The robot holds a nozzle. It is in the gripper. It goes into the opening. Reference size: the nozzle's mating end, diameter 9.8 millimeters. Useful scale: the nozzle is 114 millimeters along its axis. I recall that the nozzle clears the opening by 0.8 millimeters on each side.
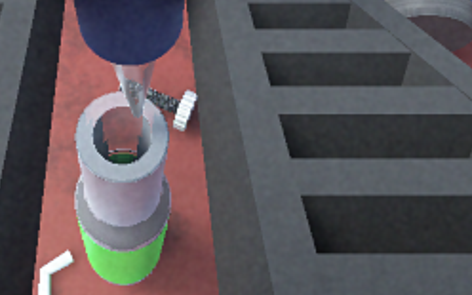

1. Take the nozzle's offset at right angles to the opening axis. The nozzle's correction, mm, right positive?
-2.9 mm

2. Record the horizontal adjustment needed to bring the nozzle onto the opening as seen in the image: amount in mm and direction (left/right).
2.9 mm left

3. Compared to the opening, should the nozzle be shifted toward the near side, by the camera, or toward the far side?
Toward the near side, 3.1 mm.

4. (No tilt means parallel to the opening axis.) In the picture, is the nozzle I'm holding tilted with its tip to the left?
No
